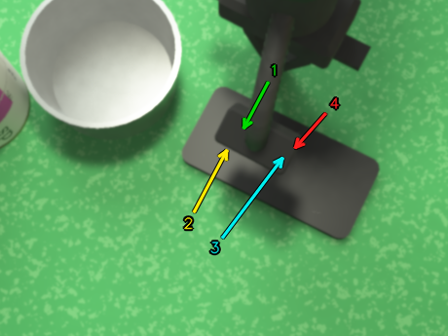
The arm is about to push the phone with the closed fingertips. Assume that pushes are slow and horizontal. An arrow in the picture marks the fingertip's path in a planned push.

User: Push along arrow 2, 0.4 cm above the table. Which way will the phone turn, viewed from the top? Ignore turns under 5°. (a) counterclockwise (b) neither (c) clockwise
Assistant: c
